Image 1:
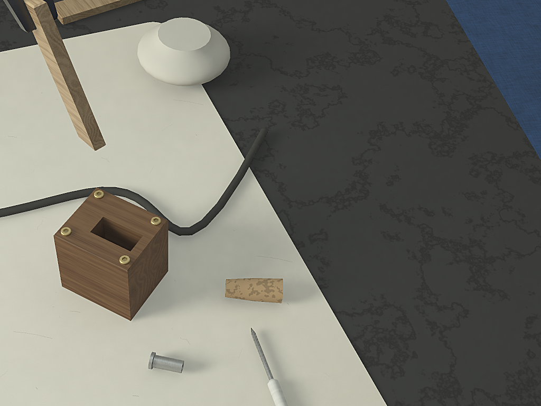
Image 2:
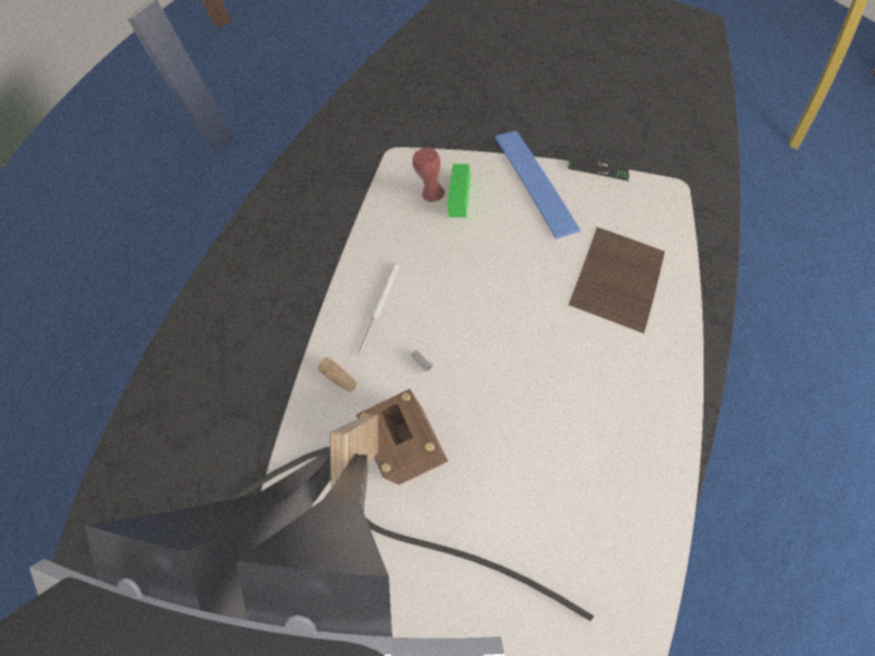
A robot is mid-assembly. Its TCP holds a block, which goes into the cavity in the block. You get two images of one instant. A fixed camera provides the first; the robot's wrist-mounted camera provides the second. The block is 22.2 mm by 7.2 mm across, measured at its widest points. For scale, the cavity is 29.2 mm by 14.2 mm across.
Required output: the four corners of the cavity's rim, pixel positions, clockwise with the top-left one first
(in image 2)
[380, 411], [397, 403], [413, 437], [395, 445]
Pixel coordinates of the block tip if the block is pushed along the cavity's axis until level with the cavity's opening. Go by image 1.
[99, 212]
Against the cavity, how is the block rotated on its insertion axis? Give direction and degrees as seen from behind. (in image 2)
Clockwise 27°
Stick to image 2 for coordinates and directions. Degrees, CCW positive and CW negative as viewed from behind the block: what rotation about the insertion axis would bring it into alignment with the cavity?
27°
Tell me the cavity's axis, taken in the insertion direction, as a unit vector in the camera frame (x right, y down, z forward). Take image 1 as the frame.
[-0.09, 0.65, 0.75]
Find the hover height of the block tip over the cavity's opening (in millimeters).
63.0
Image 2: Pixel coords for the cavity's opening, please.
[396, 424]
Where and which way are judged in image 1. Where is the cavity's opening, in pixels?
[116, 233]
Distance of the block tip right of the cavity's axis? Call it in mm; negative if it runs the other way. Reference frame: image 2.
0.0
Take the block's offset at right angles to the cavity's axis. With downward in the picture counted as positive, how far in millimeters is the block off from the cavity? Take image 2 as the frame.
+20.5 mm
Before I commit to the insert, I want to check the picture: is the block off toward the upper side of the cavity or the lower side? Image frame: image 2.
It's off toward the lower side in the picture.
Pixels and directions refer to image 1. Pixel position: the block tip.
[92, 141]
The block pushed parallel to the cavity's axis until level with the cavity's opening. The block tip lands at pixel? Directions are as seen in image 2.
[395, 451]
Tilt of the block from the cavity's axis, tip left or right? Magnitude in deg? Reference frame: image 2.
7° left
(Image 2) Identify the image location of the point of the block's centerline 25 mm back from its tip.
[365, 438]
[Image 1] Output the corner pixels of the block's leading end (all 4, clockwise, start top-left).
[80, 137], [89, 133], [104, 145], [96, 150]
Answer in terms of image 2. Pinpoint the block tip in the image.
[371, 433]
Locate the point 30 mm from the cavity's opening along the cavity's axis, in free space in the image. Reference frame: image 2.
[386, 414]
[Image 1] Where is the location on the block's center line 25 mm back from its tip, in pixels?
[77, 105]
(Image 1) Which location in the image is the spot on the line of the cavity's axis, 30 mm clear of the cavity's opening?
[114, 202]
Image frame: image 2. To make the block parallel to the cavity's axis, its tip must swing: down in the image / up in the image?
down
